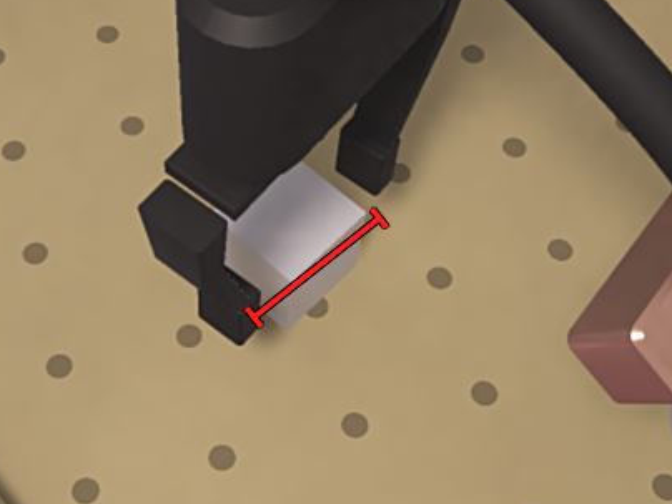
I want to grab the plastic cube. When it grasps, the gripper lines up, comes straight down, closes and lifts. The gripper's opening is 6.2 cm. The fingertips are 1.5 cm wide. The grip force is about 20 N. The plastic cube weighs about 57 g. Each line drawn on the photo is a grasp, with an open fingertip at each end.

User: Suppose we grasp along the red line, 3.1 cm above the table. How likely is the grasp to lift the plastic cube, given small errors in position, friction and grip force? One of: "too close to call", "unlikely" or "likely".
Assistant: likely
